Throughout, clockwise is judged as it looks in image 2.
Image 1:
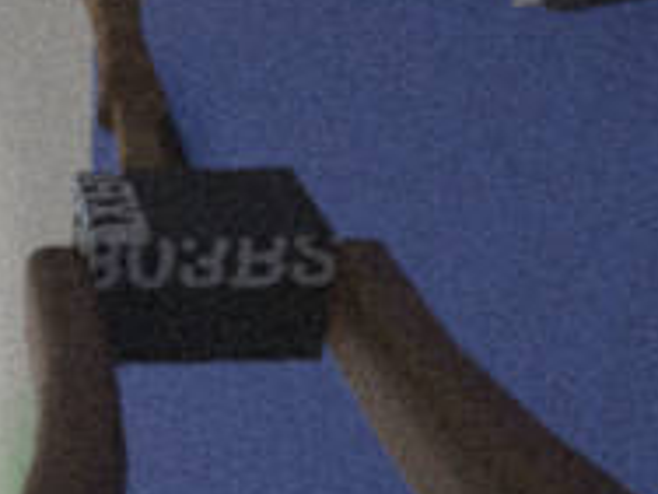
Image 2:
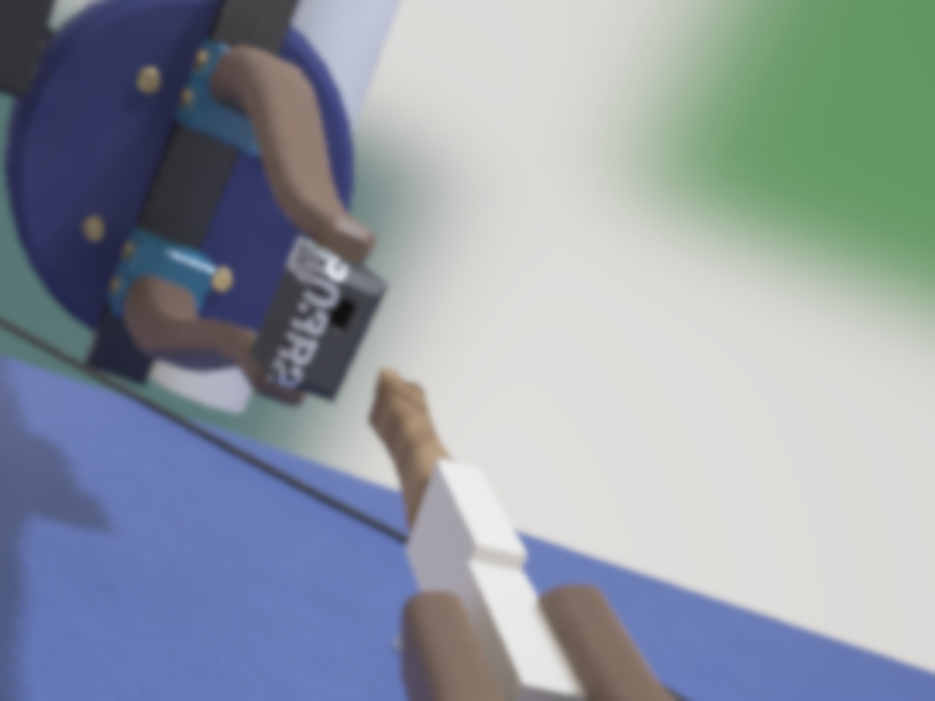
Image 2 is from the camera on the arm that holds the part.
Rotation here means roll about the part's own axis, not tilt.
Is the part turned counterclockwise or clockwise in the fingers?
Clockwise
